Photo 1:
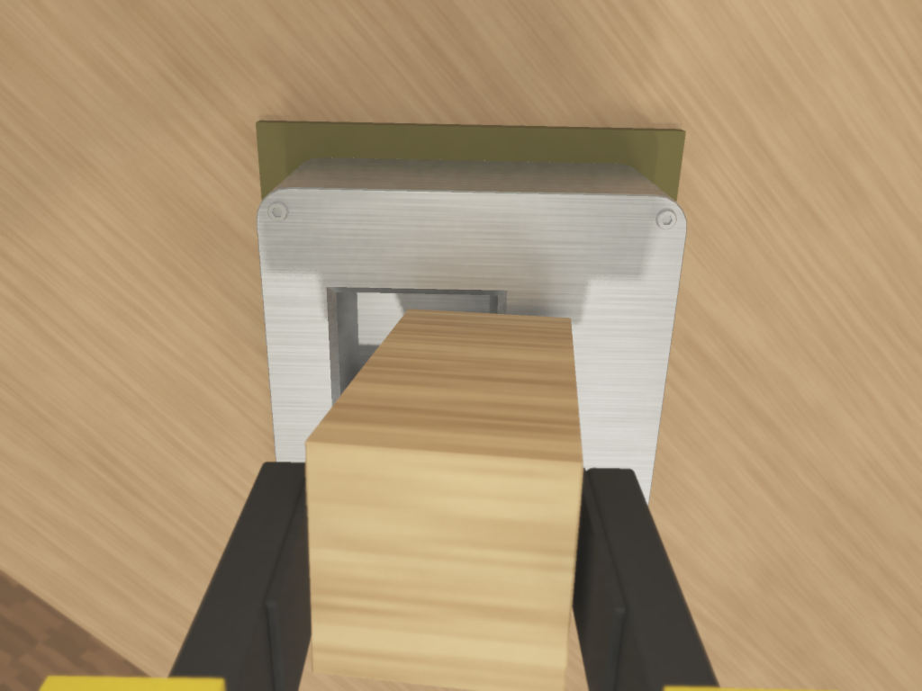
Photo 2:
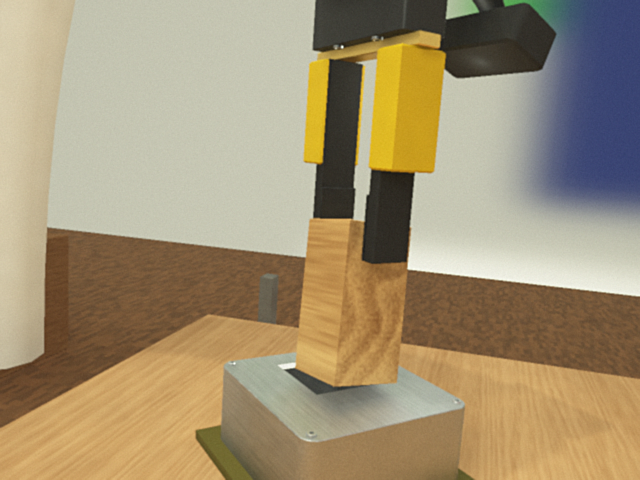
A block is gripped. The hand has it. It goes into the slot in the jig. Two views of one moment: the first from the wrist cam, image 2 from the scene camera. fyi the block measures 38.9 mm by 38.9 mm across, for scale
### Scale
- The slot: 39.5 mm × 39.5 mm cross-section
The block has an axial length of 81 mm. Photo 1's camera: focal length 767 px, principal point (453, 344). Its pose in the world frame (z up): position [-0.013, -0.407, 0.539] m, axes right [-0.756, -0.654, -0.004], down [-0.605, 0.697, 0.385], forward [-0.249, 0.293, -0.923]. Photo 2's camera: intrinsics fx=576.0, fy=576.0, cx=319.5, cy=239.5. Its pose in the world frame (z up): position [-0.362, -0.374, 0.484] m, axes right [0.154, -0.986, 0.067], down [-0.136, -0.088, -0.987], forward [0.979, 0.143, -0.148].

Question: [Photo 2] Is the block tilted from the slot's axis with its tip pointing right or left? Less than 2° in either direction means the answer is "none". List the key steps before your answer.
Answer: Tip at (344, 375)
50 mm back along its center line: (353, 281)
If it were straight, that would be at (351, 283)
The difference has a component of 2.0 px right
At about 1.92 px/mm, that's 2.0 / 1.92 = 1.0 mm
Its tail end leans asin(1.0 / 50) = 1° that way, so its tip points left
Answer: none

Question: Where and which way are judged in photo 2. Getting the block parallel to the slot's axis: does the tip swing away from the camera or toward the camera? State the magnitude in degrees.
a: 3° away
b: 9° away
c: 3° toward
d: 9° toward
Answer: b

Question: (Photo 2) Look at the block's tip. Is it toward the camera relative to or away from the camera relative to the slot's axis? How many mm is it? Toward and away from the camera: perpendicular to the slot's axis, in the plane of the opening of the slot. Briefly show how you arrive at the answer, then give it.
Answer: Photo 2: tip at (344, 375), slot at (330, 373)
Photo 1: tip at (485, 389), slot at (416, 370)
Let g be the gap along the axis, d the offset away from photo 2's camera, and s the offset to the right in photo 2
s ≈ 7.9 mm
In photo 2 it looks -0.5 mm out along the axis: 0.93 g + 0.37 d = -0.5
In photo 1 it looks 17.4 mm across the axis (right is positive): -0.88 d + 0.47 s = 17.4
Solving: g = 5.7 mm, d = -15.6 mm
Answer: toward, 15.6 mm
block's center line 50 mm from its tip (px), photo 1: (462, 480)
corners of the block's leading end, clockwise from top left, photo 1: (408, 308), (570, 317), (560, 468), (407, 456)
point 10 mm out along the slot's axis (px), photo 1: (414, 388)
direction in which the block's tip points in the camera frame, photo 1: [0.12, -0.28, 0.95]
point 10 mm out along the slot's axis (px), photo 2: (331, 356)
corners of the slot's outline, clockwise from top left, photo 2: (282, 365), (340, 357), (380, 381), (318, 392)
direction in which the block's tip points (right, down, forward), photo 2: [-0.10, 1.00, -0.01]
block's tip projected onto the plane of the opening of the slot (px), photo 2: (344, 385)
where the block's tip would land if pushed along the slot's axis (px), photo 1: (484, 380)

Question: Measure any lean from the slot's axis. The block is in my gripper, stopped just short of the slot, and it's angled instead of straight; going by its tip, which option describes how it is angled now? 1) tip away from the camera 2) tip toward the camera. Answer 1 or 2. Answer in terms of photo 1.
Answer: 1

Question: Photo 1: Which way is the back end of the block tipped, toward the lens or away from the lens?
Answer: Toward the lens

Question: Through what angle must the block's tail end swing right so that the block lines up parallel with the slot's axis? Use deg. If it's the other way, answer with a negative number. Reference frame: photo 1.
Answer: 7

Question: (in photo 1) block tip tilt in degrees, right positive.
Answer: 7
